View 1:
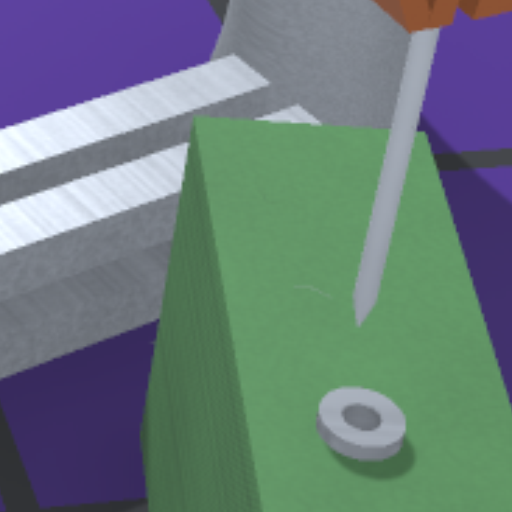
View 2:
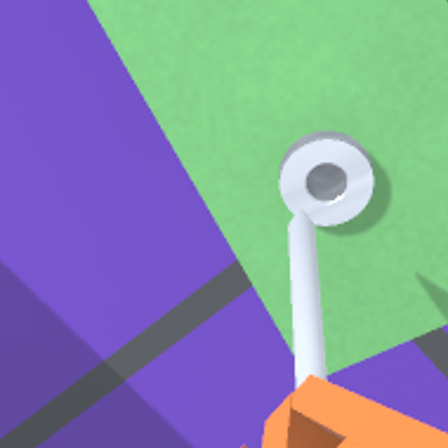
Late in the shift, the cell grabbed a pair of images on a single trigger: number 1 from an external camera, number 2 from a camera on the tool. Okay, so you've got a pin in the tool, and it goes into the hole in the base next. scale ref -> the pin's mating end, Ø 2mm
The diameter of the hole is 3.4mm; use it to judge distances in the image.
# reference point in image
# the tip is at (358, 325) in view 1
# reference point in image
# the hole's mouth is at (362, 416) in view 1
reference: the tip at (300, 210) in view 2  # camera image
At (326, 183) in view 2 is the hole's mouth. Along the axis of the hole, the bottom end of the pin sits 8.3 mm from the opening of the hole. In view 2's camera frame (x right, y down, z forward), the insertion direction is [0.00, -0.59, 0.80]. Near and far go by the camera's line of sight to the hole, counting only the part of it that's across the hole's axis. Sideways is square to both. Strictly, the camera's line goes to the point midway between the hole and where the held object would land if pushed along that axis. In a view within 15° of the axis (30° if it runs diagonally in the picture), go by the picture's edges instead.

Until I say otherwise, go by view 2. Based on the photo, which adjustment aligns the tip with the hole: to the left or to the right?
right
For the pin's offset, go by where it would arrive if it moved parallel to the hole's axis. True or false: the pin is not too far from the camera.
True
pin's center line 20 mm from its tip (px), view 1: (400, 144)
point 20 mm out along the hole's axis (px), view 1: (402, 242)
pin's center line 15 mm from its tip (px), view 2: (306, 306)
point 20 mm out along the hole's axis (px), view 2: (336, 305)
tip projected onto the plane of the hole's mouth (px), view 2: (297, 164)
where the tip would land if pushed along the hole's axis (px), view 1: (343, 395)
